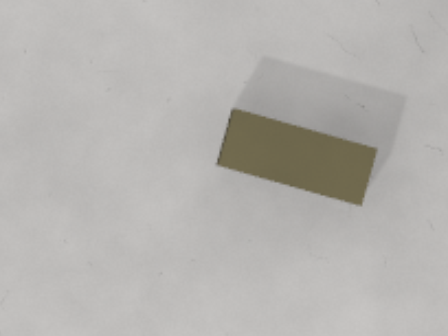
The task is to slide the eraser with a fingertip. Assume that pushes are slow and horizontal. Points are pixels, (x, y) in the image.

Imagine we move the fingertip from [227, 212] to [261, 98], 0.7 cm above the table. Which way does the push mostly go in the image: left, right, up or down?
up

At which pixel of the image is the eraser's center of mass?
[296, 157]

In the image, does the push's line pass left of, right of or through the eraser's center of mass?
Left of it

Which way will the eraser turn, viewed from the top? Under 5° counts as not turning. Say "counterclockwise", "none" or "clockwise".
clockwise
